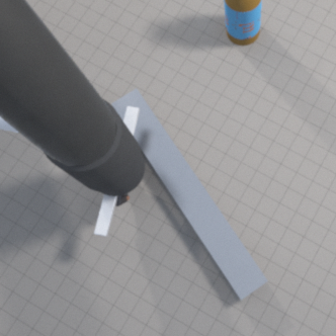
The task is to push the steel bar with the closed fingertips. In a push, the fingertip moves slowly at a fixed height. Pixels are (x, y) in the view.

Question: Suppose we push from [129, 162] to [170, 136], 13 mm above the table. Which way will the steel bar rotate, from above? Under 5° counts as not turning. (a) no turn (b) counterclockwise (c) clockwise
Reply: c
